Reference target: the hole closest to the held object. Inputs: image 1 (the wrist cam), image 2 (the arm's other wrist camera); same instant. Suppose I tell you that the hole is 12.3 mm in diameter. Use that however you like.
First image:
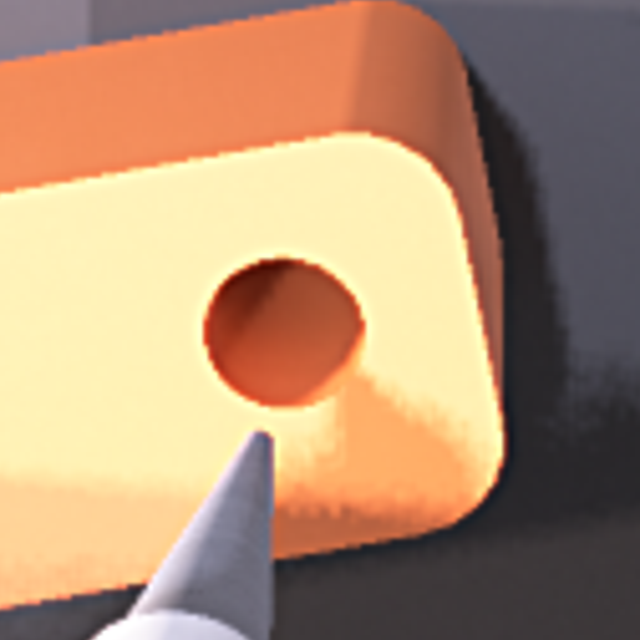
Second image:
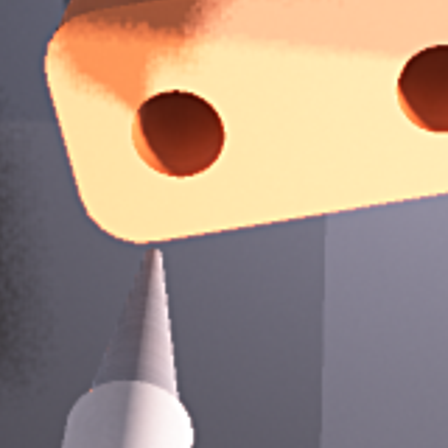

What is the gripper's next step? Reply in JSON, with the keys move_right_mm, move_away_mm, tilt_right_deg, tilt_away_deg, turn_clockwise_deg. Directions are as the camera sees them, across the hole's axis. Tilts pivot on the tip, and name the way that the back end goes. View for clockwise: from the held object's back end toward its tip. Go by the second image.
{"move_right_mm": -0.3, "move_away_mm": -3.3, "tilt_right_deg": -2, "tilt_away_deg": 0, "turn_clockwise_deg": 0}
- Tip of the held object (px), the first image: (259, 443)
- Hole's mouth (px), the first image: (284, 334)
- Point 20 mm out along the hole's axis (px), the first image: (265, 430)
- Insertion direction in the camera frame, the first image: [-0.06, -0.37, 0.93]
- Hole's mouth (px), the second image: (178, 134)
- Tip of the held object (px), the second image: (153, 255)
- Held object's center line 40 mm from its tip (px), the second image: (128, 437)
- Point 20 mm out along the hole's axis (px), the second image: (164, 194)
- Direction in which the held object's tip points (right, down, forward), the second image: [-0.10, -0.48, 0.87]
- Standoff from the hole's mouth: 30.5 mm
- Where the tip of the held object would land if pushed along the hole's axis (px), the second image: (175, 157)
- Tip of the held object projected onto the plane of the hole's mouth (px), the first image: (290, 293)
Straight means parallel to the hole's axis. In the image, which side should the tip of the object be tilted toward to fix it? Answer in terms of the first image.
Left
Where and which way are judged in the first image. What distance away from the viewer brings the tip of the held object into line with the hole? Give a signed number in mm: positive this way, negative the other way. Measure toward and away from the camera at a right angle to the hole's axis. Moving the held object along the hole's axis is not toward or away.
3.3
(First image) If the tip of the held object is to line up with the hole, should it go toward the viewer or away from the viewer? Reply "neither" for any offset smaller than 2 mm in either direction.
Away
